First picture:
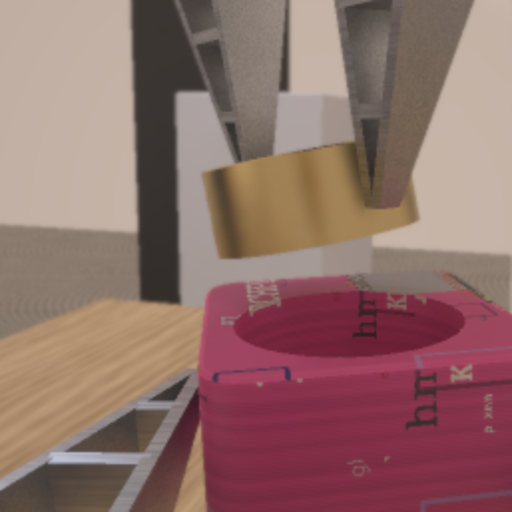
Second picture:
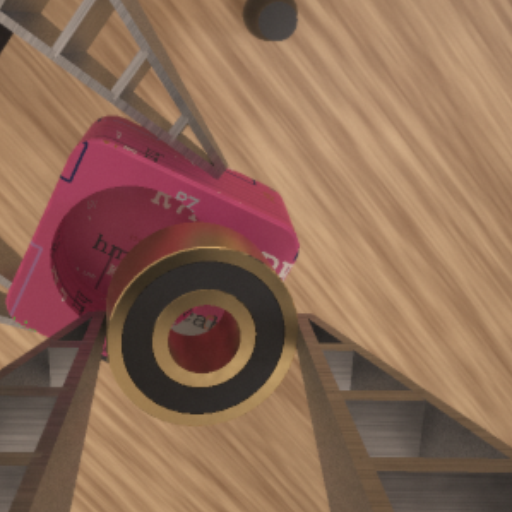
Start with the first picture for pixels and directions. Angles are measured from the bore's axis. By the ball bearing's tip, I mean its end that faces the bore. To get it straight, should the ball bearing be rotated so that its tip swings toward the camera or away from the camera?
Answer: Away from the camera
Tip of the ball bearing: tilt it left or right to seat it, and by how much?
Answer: Left by 9°
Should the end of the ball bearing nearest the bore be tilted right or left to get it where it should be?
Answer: left
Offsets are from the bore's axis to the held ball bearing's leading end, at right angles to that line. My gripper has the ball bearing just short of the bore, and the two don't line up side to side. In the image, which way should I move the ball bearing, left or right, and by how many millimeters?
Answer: Right, 5.3 mm
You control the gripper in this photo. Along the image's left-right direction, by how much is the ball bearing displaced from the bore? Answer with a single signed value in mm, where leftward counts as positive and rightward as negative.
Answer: +5.3 mm
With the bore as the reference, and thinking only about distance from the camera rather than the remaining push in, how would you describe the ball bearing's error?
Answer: Further from the camera than the target
